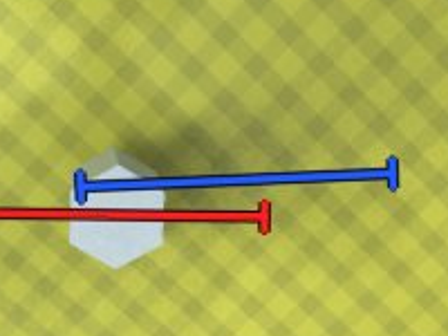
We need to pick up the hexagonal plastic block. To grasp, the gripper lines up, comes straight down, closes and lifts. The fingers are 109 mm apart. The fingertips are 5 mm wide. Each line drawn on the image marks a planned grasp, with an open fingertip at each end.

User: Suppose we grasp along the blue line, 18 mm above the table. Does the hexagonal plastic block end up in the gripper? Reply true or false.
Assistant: false
